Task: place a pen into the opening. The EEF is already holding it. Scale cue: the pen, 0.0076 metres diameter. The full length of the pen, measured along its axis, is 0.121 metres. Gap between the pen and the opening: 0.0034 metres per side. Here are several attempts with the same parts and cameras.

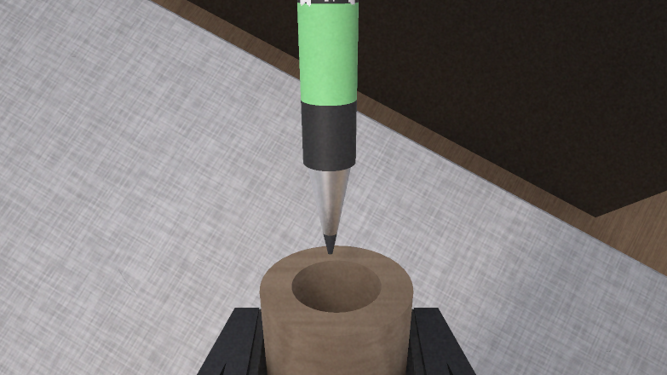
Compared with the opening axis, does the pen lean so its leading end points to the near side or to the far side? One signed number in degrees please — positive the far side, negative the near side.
0
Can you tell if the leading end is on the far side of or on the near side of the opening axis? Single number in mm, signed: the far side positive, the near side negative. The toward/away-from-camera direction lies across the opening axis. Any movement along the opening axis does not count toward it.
1.6
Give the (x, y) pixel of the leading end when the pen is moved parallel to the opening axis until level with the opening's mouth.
(330, 278)

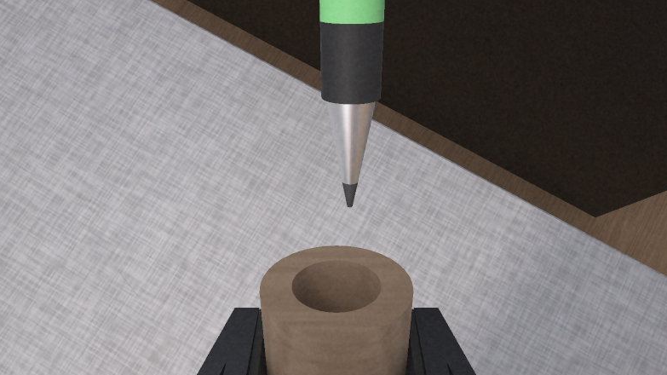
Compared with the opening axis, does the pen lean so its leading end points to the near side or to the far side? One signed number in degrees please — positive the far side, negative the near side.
0
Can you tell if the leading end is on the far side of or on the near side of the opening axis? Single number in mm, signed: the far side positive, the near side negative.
-1.8
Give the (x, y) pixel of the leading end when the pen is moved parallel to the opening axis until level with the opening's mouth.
(348, 291)

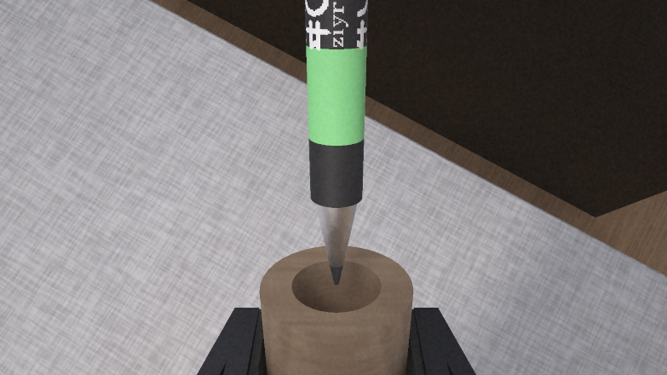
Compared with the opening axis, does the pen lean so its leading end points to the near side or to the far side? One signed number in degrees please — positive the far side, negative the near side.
0
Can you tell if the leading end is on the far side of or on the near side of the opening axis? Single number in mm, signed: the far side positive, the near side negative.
0.0
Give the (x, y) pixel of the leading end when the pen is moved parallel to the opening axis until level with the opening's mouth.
(336, 284)

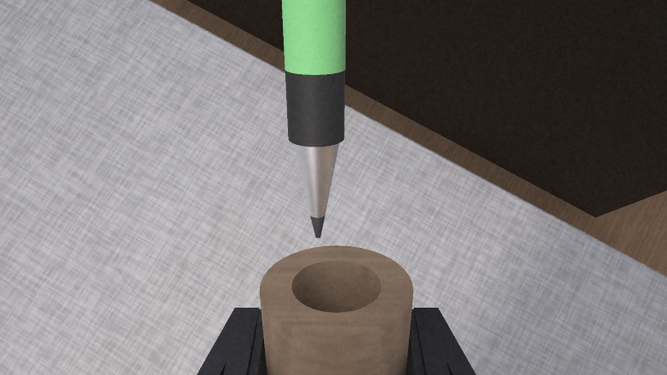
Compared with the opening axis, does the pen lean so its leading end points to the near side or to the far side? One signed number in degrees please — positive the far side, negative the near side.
0
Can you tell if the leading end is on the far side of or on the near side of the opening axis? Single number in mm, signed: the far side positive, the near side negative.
-0.7
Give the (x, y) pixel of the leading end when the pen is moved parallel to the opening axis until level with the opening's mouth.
(319, 287)

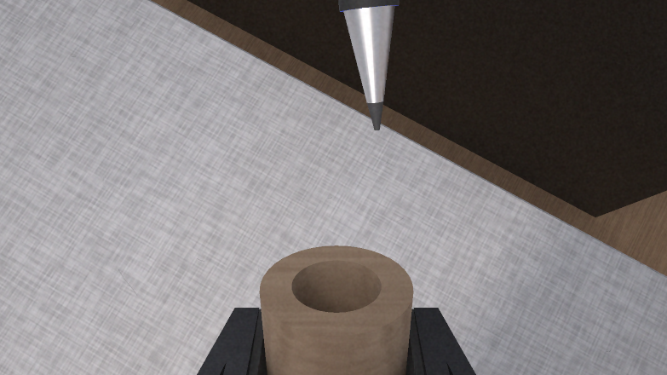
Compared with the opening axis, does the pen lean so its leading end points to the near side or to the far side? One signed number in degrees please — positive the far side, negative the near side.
-6
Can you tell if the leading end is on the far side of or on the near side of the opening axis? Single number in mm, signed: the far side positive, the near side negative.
1.8
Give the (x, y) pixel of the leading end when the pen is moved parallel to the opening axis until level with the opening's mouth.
(370, 278)

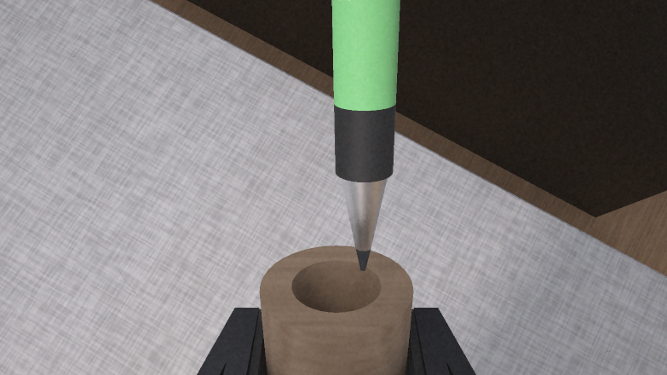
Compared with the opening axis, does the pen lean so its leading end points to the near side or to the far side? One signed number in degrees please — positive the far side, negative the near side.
0
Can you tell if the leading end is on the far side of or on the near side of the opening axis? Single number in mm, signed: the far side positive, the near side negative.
-4.5
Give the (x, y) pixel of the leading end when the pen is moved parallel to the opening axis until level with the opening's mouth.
(362, 302)

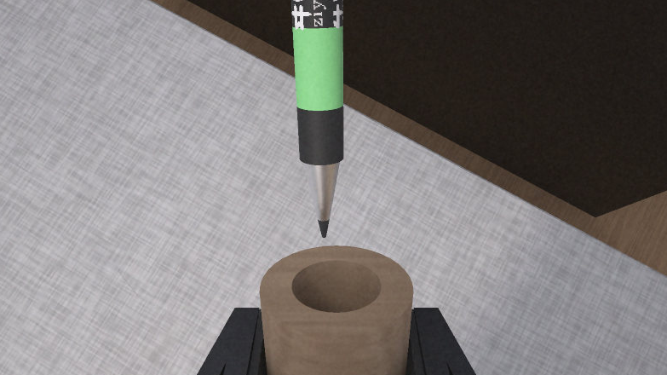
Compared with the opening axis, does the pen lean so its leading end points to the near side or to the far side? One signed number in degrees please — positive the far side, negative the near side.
-1
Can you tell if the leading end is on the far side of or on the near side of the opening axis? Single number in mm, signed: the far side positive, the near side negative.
14.0
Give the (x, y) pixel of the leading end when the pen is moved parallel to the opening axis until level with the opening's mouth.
(324, 240)

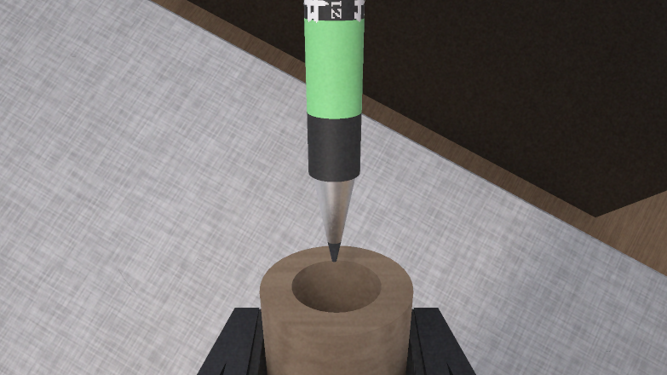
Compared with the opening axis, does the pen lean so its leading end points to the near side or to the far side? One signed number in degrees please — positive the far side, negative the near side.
0
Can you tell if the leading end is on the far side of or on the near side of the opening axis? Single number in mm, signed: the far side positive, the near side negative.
2.3
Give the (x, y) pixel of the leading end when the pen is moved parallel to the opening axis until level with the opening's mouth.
(334, 276)
